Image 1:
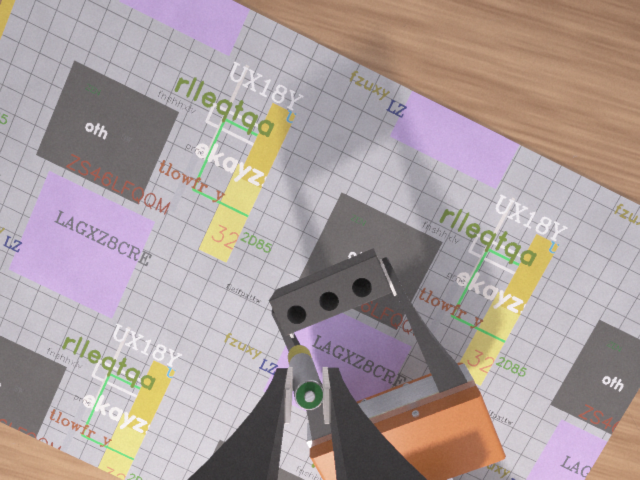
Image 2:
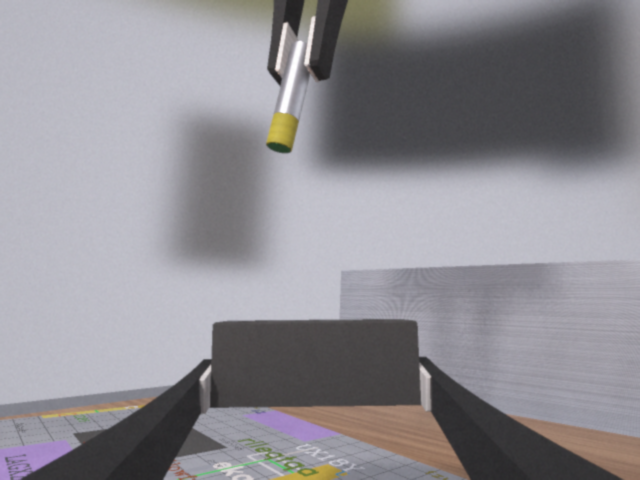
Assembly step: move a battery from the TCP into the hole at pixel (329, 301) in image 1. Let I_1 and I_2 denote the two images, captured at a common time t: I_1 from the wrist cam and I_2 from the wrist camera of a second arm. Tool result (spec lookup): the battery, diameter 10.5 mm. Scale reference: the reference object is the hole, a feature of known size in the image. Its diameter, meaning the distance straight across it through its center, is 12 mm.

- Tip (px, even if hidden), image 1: [299, 356]
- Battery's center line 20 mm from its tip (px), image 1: [303, 371]
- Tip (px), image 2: [278, 148]
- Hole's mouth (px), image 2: [310, 320]
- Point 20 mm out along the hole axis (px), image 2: [310, 266]
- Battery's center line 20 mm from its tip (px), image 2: [290, 102]
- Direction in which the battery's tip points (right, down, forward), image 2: [-0.21, 0.96, -0.17]
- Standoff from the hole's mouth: 66 mm
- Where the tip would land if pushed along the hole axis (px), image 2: [277, 321]
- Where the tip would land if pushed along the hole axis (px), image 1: [311, 311]
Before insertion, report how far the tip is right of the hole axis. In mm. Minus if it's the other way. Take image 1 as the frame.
-9
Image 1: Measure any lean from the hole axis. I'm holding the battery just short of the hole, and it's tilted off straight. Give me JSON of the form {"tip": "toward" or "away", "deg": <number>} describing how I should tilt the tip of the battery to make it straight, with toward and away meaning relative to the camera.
{"tip": "toward", "deg": 8.1}
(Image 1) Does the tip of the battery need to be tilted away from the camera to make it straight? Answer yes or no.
no
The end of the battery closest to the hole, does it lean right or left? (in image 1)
It leans left.
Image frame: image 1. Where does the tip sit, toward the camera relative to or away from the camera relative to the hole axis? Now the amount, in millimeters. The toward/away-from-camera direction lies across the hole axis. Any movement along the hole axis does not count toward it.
9 mm away
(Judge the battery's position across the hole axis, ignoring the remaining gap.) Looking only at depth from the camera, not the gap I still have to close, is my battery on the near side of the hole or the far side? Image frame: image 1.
It's on the far side.
